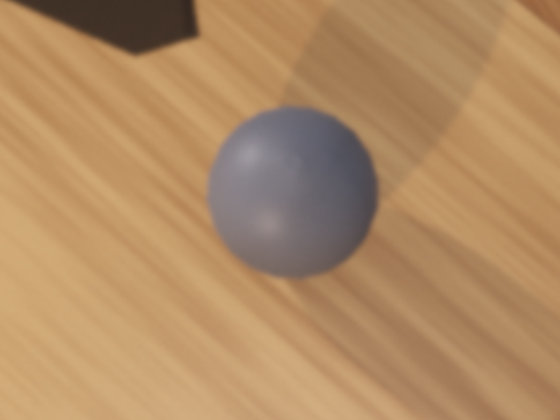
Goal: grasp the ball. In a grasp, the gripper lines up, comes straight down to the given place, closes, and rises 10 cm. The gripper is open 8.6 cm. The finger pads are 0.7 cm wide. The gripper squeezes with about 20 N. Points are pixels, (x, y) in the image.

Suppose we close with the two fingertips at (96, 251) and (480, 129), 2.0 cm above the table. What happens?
It's held firmly, and lifts cleanly.
